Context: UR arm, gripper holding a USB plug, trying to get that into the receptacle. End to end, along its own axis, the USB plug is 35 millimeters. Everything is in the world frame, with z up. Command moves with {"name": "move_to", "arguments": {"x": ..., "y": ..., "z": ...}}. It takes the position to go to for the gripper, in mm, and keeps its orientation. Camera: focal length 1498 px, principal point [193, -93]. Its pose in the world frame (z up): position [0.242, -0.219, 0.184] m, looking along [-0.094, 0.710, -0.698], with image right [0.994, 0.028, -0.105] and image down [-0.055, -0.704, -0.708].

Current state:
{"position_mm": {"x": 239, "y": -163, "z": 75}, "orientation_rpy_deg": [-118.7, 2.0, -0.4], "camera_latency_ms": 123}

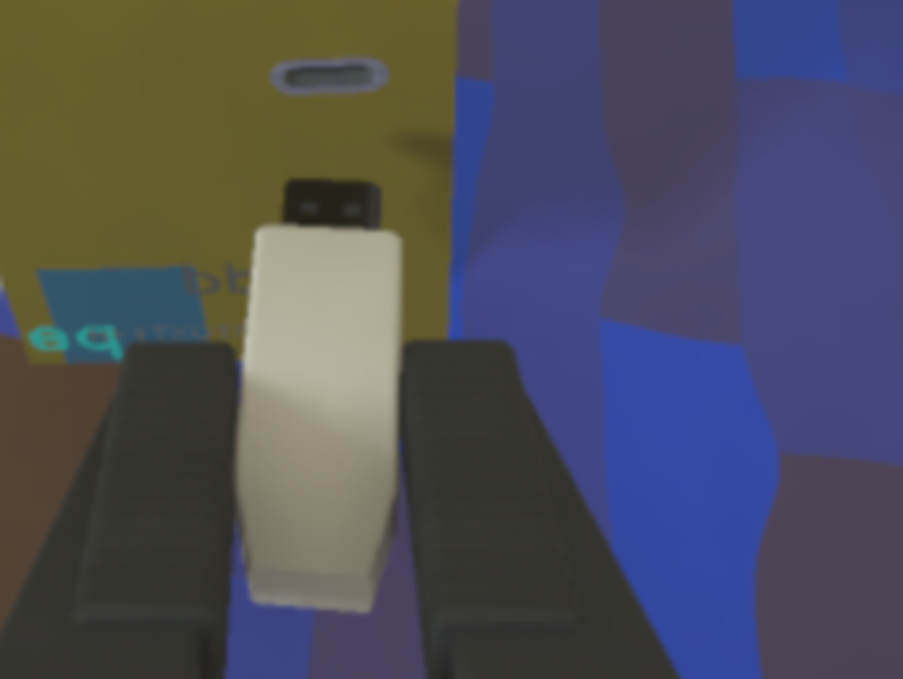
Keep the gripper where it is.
{"name": "move_to", "arguments": {"x": 239, "y": -163, "z": 75}}
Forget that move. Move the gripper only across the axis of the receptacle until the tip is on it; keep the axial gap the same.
{"name": "move_to", "arguments": {"x": 239, "y": -163, "z": 78}}
